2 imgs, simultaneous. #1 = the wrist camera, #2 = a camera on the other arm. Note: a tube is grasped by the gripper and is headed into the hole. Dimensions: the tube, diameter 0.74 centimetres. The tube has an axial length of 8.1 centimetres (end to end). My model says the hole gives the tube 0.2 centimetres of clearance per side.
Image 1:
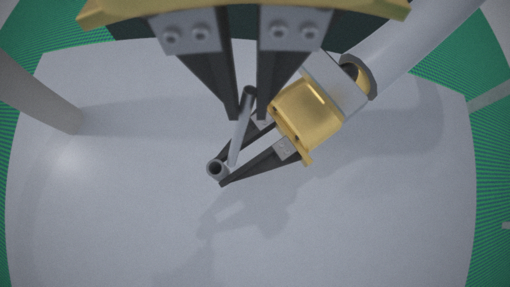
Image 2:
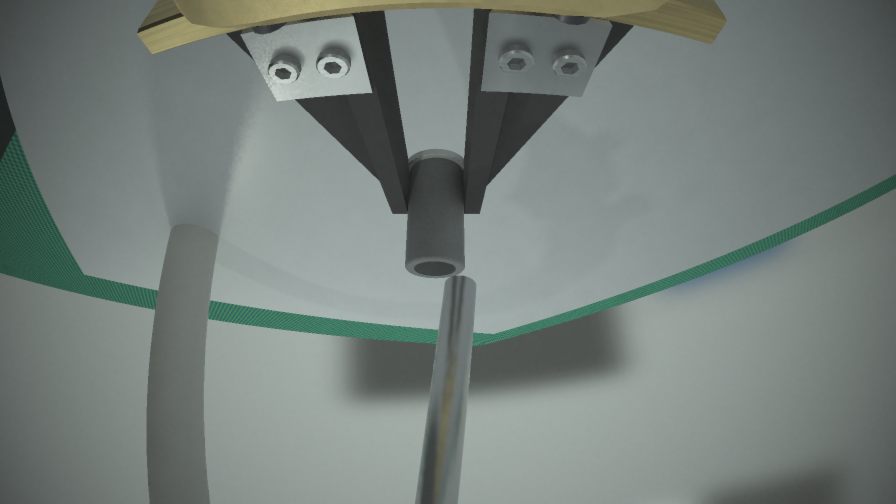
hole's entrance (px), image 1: x=215, y=168
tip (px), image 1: x=231, y=163
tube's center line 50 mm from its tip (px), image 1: x=240, y=126
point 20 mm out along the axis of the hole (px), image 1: x=210, y=163
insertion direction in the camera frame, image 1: [0.00, 0.29, 0.96]
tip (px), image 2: x=460, y=285
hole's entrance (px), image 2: x=434, y=269
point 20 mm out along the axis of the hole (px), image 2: x=434, y=342
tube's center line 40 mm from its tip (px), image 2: x=441, y=463
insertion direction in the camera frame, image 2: [0.00, -0.92, 0.39]
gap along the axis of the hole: 8.8 mm
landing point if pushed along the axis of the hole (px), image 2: x=460, y=249
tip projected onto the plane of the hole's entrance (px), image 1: x=232, y=165
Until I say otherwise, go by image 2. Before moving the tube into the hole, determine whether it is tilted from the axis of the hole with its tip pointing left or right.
right
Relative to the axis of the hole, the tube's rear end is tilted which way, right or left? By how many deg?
left, 5.9 deg
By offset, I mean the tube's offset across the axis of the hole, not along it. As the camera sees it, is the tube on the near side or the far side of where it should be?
the near side
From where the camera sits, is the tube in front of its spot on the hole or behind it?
in front
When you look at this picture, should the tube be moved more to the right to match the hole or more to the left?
left
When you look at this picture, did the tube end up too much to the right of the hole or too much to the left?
right
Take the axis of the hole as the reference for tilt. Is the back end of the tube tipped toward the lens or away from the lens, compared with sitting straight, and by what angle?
Toward the lens, 18.9°
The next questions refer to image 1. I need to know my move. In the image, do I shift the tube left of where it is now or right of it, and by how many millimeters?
Left of it, 14.5 mm
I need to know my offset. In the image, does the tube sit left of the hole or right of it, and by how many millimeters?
Right of it, 14.5 mm
